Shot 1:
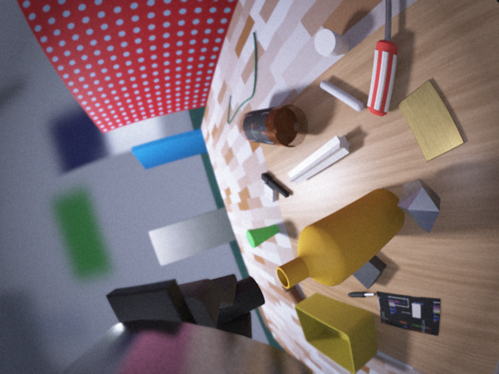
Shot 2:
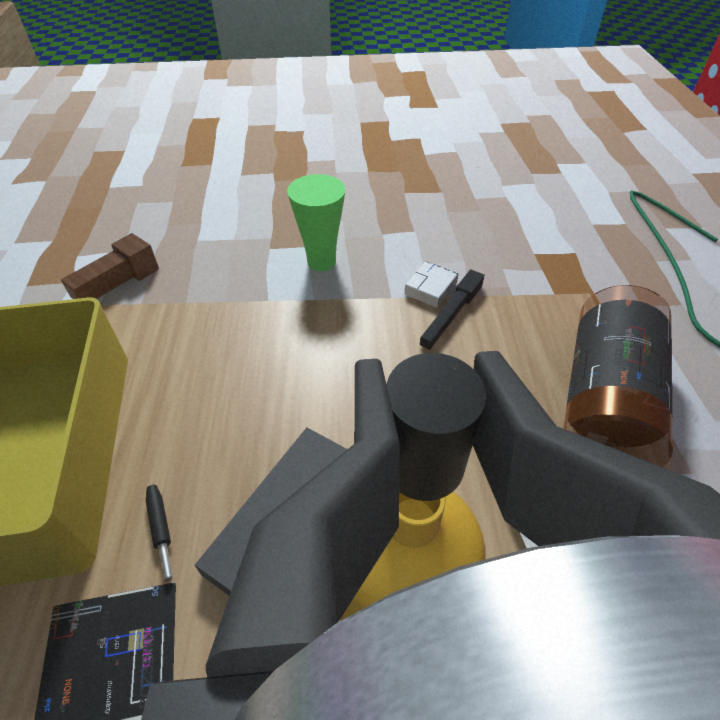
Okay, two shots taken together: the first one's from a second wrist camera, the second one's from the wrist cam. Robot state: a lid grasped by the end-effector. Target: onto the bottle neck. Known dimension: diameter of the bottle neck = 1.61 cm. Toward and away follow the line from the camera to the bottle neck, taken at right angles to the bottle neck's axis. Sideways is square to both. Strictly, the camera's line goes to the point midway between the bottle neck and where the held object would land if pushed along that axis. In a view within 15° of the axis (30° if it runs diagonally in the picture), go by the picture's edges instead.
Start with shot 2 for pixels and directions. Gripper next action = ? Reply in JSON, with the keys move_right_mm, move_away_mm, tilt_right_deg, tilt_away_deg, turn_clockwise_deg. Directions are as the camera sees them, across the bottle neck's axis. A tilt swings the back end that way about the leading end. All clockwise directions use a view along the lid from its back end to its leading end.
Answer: {"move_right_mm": -0.2, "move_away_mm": -0.4, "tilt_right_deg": 0, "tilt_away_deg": 2, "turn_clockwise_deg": 0}
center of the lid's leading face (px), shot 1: [257, 289]
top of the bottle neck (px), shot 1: [282, 278]
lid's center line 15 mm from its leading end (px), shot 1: [234, 300]
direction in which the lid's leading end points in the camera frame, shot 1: [0.89, -0.29, 0.36]
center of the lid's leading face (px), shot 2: [423, 463]
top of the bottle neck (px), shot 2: [416, 497]
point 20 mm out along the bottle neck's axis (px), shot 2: [423, 460]
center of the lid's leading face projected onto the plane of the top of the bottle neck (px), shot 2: [417, 496]
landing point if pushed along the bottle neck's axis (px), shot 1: [282, 277]
